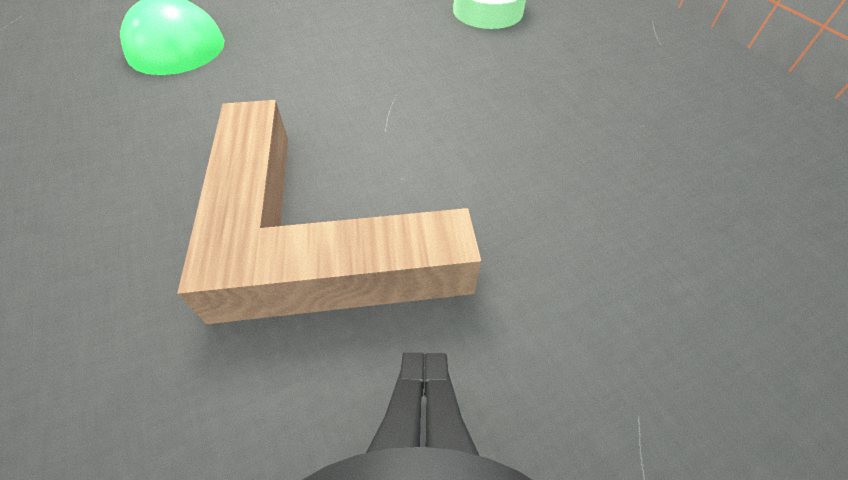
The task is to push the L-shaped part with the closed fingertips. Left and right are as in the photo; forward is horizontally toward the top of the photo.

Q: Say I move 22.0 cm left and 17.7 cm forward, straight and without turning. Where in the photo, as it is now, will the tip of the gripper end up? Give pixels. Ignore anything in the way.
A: (71, 83)

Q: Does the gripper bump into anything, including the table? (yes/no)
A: yes

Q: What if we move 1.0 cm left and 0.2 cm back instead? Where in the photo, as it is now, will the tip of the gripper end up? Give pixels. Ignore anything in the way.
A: (398, 366)
